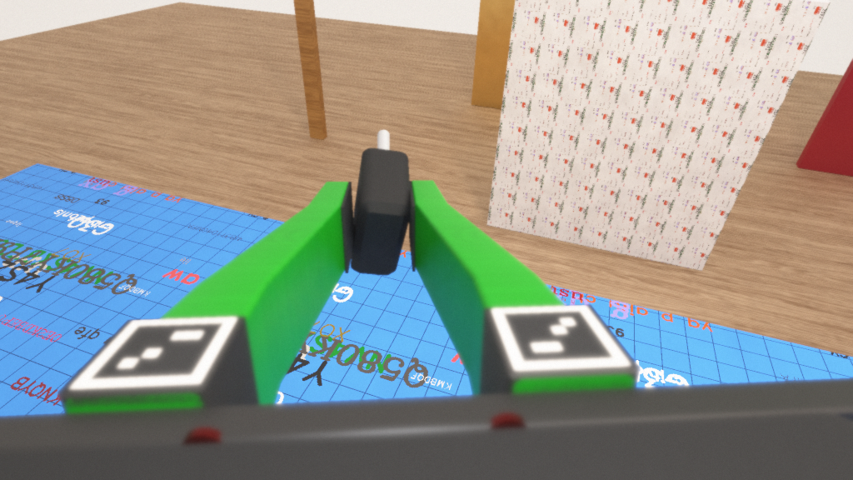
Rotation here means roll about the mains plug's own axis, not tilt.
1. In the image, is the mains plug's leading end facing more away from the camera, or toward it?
away
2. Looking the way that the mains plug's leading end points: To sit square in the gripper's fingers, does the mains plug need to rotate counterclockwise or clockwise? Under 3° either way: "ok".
counterclockwise
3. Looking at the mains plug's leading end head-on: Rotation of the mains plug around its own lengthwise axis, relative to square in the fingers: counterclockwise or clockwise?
counterclockwise
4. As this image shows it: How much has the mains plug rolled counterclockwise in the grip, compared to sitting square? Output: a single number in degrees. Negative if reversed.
-10
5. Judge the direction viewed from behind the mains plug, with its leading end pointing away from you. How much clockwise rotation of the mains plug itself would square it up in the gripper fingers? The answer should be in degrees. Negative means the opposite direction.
-10
